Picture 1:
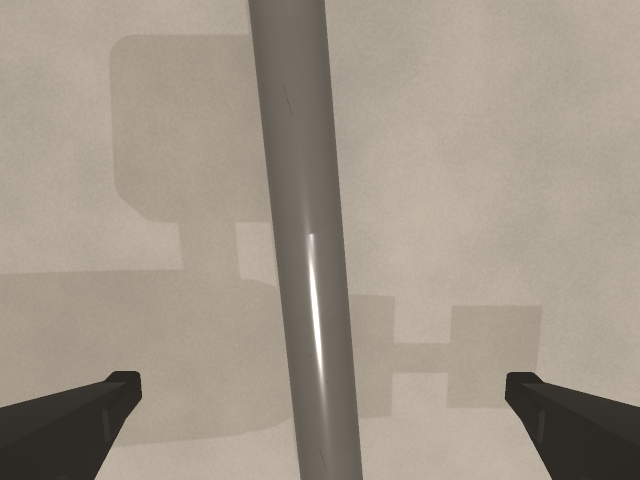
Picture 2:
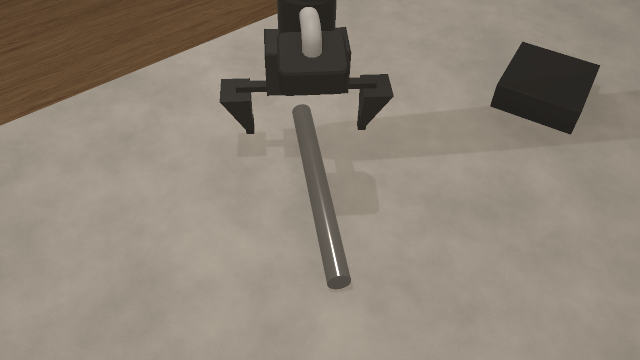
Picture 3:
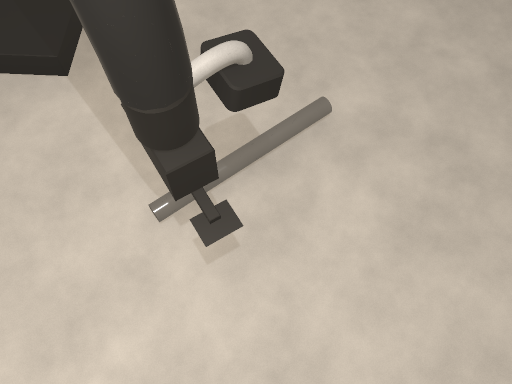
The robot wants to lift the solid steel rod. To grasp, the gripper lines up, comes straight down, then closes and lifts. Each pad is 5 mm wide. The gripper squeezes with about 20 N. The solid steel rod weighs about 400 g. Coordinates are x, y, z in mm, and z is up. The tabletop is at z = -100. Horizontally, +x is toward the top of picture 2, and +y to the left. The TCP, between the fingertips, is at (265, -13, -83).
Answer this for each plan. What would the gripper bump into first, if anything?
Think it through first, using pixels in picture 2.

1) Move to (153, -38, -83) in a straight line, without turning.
Path of the gripper's tip: (306, 129) to (334, 225)
Height above the table: 17 mm to 17 mm
Nothing is in the way.
Answer: Nothing
